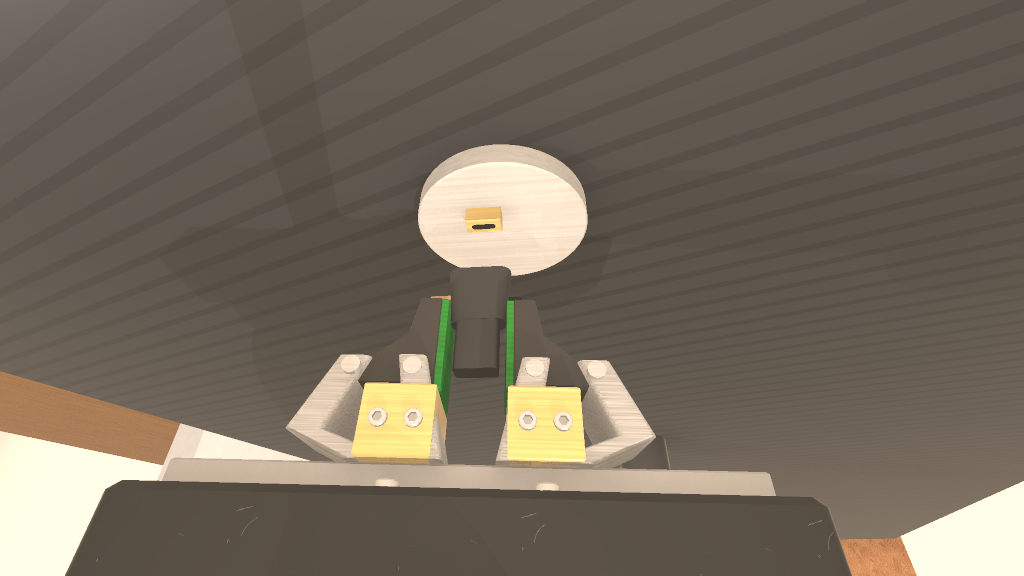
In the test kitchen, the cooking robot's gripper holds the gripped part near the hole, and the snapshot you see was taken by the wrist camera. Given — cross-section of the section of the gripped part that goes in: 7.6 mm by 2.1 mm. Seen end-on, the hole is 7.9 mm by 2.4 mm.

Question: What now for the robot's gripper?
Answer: It's lined up and straight, so slide it straight in.

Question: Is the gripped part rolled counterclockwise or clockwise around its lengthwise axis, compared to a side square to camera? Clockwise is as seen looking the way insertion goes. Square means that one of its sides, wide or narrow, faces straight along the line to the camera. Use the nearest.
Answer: Counterclockwise

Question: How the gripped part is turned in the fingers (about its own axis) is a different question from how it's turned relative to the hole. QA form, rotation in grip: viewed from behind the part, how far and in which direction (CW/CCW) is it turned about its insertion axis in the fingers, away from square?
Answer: 7° CCW

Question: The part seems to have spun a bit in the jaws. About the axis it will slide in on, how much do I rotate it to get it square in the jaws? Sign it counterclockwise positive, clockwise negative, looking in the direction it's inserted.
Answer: -7°
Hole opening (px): [483, 226]
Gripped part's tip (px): [482, 260]
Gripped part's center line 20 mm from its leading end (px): [478, 316]
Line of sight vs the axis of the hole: 49°
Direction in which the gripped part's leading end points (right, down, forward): [0.02, -0.83, 0.55]
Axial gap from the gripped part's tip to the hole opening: 0.014 m
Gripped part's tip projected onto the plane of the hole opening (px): [483, 226]
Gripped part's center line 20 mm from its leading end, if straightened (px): [479, 316]
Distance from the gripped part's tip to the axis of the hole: 0.000 m
